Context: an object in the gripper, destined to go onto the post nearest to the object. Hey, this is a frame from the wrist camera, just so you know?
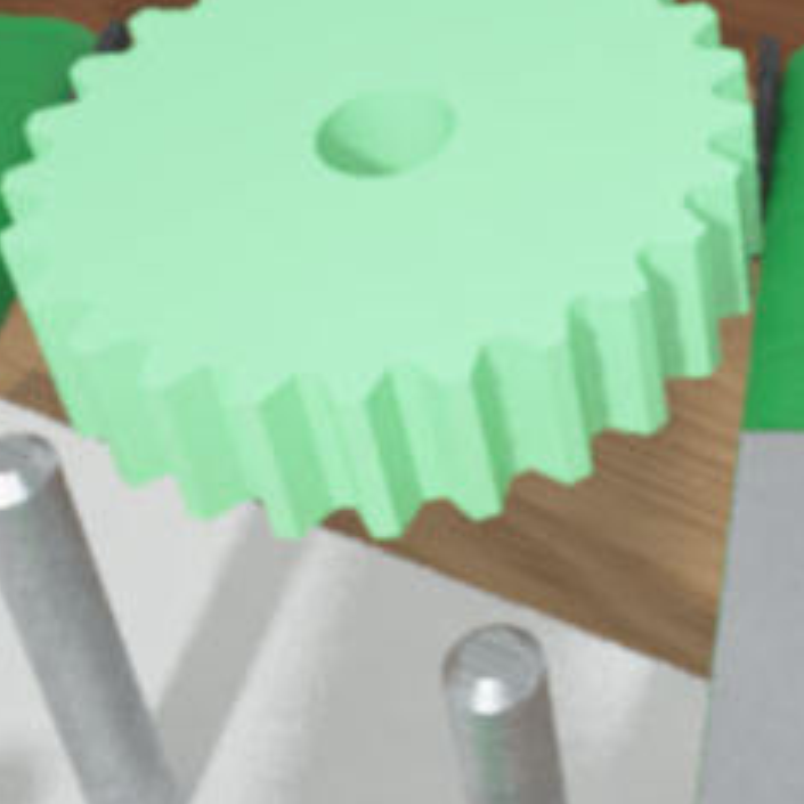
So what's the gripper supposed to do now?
Swing the object's tail end 2° right, pivoting on its lower end. Shift the object 0.7 mm away from the camera. Then guide it straight on.

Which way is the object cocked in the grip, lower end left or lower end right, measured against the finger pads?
Right

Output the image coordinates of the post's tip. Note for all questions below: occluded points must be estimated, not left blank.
(491, 654)

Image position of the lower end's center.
(416, 262)

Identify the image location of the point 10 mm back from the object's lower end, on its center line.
(392, 160)

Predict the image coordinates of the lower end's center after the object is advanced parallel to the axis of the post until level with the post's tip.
(490, 661)
